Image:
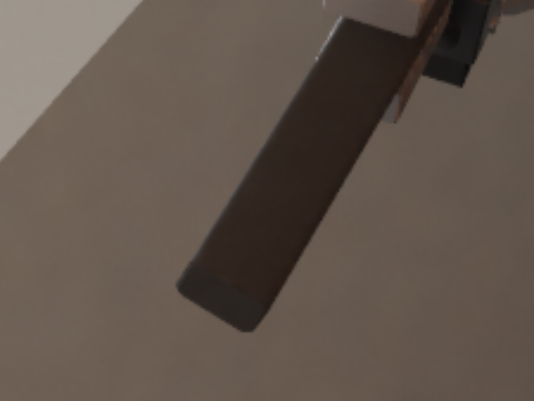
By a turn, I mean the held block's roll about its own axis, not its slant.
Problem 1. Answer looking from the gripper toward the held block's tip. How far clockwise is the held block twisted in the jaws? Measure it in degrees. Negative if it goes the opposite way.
-16
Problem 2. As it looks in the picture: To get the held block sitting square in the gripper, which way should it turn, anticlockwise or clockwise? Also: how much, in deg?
Anticlockwise, 16 deg
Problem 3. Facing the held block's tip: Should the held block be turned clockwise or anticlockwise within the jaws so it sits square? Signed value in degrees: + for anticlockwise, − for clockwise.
16
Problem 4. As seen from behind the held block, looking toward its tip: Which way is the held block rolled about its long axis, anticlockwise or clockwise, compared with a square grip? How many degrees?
Anticlockwise, 16 deg
